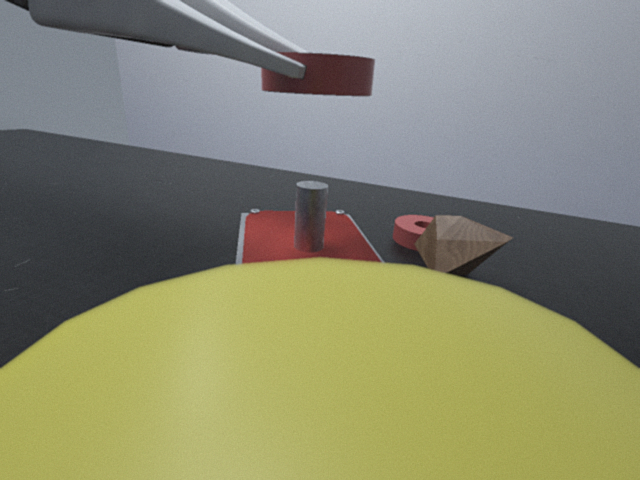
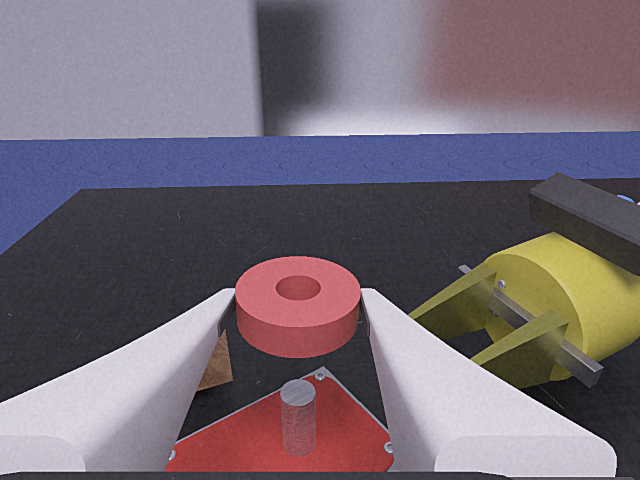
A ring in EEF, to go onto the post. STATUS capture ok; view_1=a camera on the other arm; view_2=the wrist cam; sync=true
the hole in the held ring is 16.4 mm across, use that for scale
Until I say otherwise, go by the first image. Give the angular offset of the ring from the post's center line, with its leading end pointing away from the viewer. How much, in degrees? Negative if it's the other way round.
1
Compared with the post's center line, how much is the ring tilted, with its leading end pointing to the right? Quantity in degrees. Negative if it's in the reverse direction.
1
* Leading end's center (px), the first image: (316, 93)
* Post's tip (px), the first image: (312, 184)
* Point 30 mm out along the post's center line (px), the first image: (316, 115)
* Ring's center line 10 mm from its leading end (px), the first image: (317, 66)
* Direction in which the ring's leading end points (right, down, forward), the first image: [-0.04, 0.91, 0.41]
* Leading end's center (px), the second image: (297, 316)
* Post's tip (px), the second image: (297, 392)
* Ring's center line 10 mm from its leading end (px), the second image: (298, 294)
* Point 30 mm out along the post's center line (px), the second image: (296, 335)
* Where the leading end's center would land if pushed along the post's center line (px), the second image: (300, 392)
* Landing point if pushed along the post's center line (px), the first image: (311, 185)
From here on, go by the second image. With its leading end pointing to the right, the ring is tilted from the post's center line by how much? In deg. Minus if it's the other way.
-2
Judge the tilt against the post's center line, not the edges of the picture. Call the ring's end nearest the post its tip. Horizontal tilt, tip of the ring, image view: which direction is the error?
Left
